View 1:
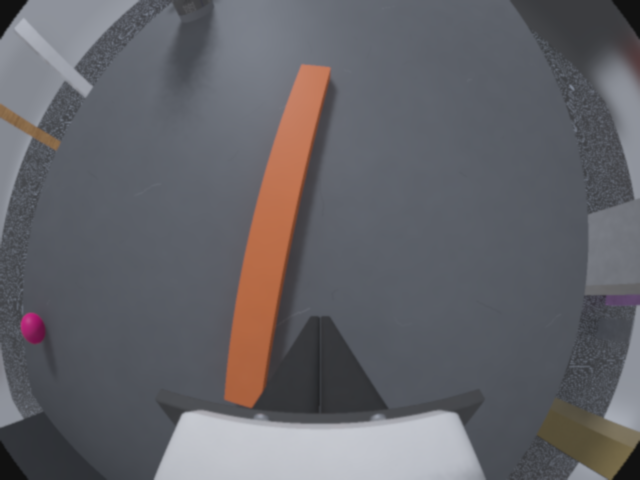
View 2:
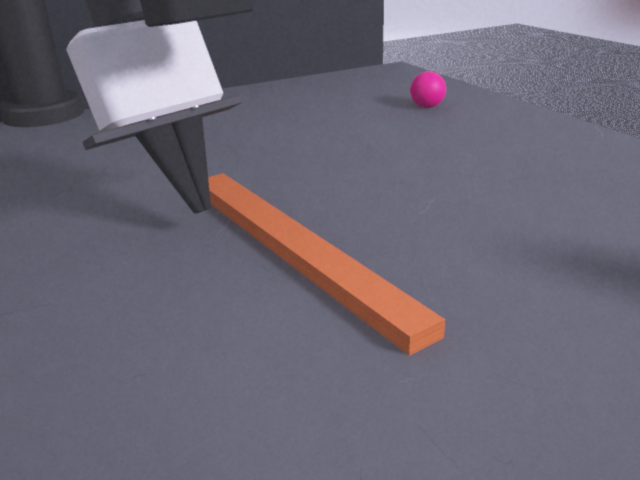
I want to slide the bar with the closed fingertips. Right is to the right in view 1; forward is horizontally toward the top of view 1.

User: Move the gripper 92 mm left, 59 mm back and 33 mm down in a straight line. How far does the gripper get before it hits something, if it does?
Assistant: About 30 mm
